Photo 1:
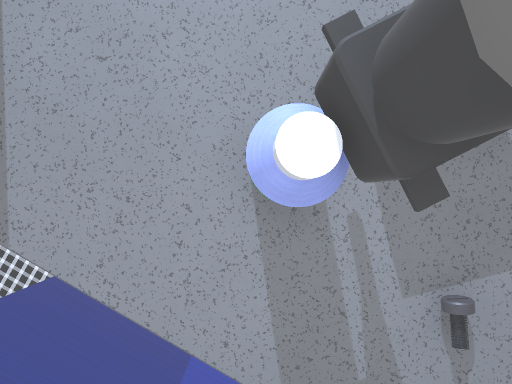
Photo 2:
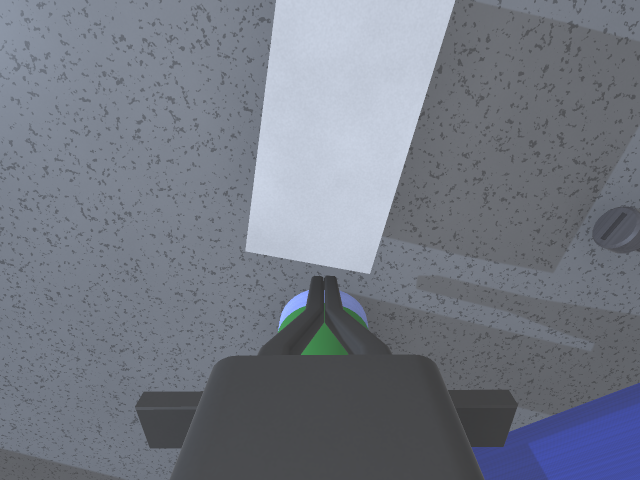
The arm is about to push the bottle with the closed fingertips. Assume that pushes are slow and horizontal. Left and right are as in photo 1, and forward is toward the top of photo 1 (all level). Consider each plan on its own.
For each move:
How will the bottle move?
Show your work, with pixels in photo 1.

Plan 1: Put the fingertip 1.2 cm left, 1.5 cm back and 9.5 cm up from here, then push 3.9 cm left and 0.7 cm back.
Center of mass: (291, 161)
Path: (375, 134) to (287, 151)
The push is 12.3 cm up, and the edge of the base is 2.7 cm past the center of mass.
Tipping takes table friction over about 0.2, and most tables have more.
Answer: It starts to tip over.

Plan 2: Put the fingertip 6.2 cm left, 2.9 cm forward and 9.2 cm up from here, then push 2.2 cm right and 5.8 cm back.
Center of mass: (291, 161)
Path: (262, 37) to (310, 164)
The push is 12.0 cm up, and the edge of the base is 2.7 cm past the center of mass.
Tipping takes table friction over about 0.2, and most tables have more.
Answer: It starts to tip over.
